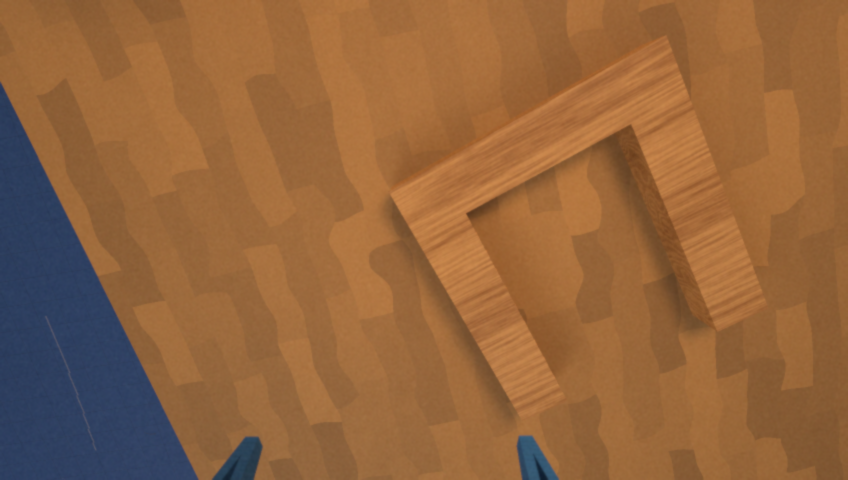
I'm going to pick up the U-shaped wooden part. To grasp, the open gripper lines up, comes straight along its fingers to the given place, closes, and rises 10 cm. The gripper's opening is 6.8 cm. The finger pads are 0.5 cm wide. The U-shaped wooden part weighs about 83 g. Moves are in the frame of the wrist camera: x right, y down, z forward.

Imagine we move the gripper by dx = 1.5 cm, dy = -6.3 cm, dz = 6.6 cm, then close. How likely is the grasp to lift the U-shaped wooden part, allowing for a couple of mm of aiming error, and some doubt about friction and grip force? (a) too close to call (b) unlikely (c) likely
a
